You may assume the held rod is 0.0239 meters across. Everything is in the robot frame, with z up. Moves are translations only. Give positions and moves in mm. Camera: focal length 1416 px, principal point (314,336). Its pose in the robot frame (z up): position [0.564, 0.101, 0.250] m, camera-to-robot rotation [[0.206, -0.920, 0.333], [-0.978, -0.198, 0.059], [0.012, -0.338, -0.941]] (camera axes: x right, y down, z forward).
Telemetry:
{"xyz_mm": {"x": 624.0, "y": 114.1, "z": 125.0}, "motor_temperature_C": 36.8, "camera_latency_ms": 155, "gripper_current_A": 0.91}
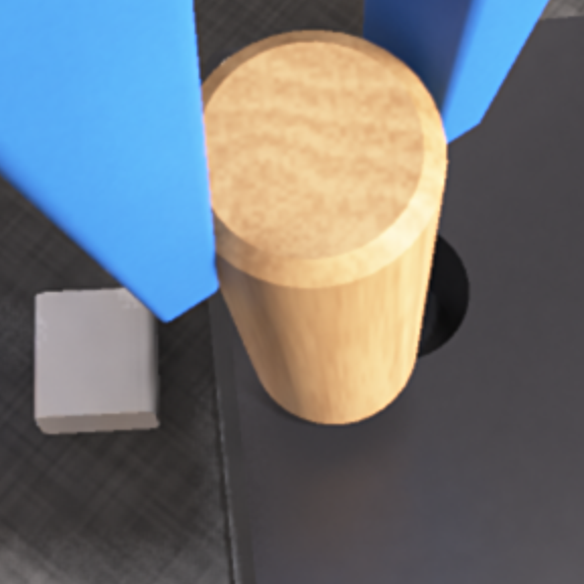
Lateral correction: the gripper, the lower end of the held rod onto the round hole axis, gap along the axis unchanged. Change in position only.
{"x": 16.0, "y": -6.7, "z": 0.0}
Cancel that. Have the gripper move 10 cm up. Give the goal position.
{"x": 624.0, "y": 114.1, "z": 225.0}
